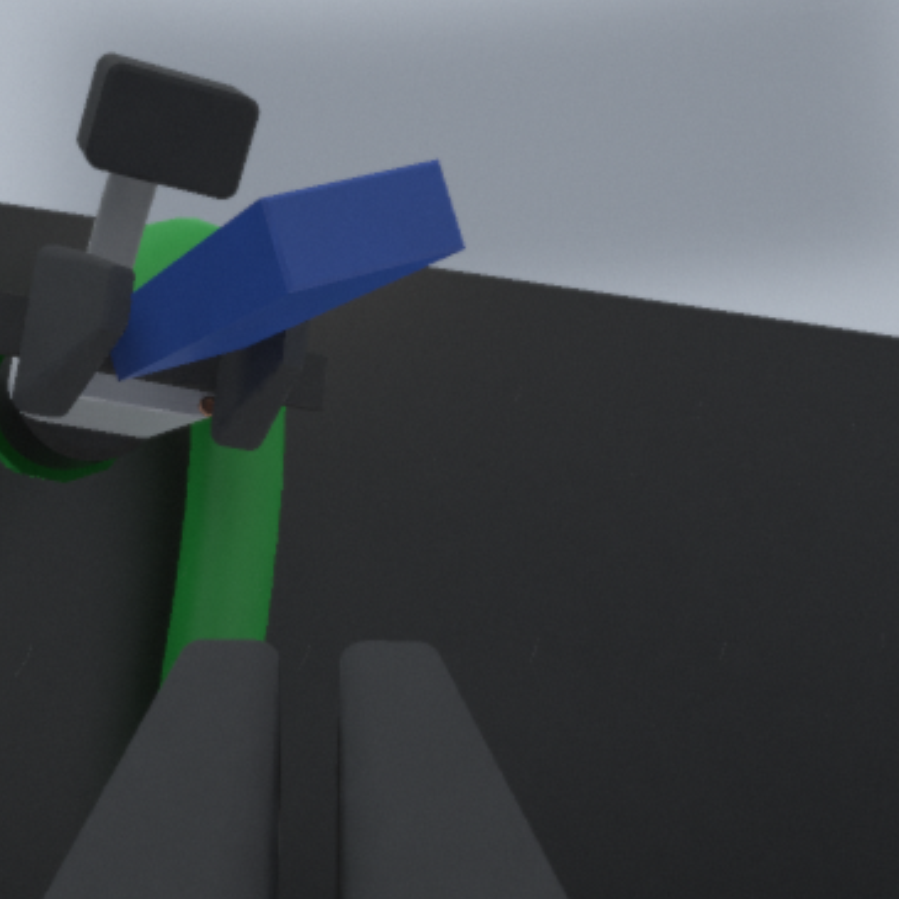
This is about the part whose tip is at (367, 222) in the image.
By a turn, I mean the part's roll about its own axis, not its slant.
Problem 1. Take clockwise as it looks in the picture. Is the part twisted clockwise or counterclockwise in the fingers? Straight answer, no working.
Counterclockwise

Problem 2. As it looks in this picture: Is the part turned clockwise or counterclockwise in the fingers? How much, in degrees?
Counterclockwise, 24.8 degrees

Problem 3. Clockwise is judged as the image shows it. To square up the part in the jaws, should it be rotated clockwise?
Yes

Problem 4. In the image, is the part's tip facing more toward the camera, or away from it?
Toward
